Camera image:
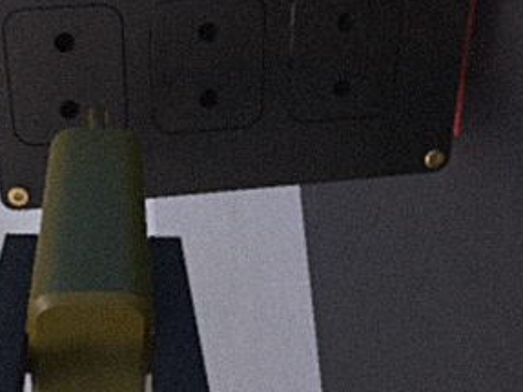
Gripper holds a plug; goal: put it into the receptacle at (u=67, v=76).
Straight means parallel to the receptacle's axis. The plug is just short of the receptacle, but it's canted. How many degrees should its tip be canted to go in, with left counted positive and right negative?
+5°
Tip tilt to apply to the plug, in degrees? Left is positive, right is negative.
+5°
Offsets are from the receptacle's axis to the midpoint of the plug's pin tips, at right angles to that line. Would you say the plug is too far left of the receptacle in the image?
No
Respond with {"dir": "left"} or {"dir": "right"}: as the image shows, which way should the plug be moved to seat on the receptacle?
{"dir": "left"}
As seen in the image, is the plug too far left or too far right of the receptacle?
Too far right
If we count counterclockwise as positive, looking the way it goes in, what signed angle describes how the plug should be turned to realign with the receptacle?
5°
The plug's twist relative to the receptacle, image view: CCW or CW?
CW
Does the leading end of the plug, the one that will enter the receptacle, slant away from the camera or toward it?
toward
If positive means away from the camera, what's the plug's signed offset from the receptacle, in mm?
+13 mm
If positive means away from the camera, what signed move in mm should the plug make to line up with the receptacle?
-13 mm
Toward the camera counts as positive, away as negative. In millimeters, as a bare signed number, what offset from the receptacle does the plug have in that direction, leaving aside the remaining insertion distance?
-13
